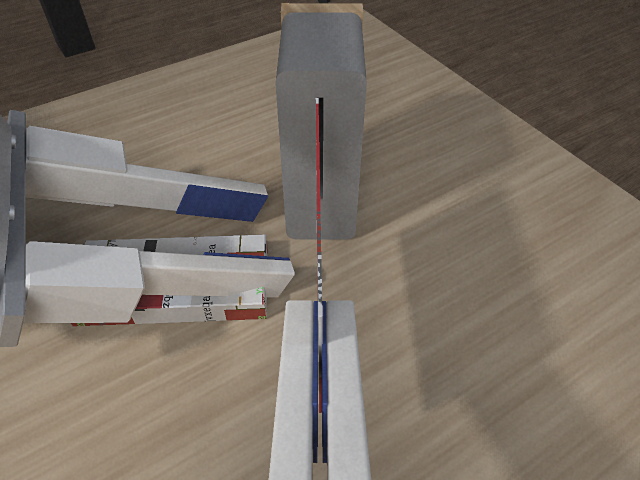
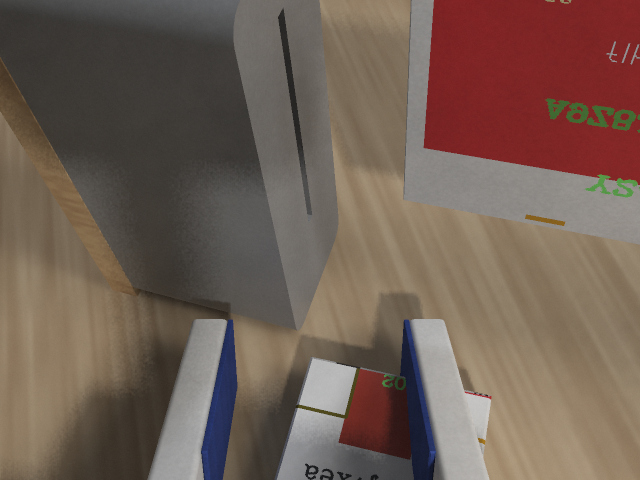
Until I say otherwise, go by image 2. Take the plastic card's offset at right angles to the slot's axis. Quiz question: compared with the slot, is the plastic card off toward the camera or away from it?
Toward it
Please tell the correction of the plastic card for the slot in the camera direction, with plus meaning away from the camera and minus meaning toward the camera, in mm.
+11.6 mm
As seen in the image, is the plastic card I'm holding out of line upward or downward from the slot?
upward
